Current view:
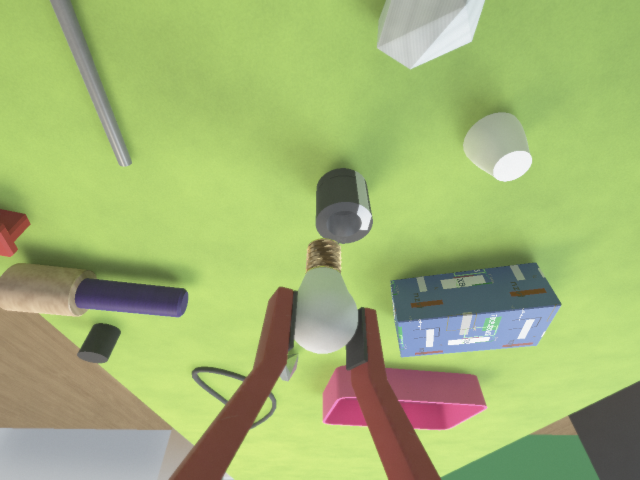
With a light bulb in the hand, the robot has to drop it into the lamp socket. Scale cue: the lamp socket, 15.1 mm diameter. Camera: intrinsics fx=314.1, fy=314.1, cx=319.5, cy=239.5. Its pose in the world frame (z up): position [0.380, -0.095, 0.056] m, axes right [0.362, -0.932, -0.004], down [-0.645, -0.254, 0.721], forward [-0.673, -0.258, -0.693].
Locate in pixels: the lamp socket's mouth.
[344, 224]
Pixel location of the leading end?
[324, 247]
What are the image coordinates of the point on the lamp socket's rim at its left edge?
[326, 224]
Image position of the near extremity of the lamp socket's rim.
[344, 210]
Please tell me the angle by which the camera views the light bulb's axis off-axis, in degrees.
54°
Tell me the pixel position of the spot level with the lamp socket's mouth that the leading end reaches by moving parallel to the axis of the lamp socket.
[323, 228]
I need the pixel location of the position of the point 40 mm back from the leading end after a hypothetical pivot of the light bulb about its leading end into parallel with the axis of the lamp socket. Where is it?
[324, 340]
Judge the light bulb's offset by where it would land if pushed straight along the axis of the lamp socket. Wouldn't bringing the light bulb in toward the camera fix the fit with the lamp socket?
Yes
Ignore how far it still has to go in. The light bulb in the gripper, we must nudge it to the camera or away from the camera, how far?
To the camera, 1.9 mm.
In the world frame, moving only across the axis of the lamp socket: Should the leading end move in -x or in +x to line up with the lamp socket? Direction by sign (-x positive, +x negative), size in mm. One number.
-5.3
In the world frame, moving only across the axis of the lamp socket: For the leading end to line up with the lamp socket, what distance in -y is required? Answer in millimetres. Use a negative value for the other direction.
7.1
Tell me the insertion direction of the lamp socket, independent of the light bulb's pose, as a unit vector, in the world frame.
[0.00, 0.00, -1.00]
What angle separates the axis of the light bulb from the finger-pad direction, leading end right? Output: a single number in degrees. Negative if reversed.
0
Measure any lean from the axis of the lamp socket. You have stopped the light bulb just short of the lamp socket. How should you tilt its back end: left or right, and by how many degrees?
Right, 2°
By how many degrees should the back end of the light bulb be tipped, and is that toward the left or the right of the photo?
2°, toward the right.
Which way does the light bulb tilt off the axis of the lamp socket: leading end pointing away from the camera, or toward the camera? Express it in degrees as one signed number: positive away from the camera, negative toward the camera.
-6
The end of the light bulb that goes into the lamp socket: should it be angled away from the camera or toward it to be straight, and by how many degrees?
Away from the camera, 6°
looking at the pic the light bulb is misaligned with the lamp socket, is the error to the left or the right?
to the left
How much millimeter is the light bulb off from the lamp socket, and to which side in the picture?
8.7 mm to the left
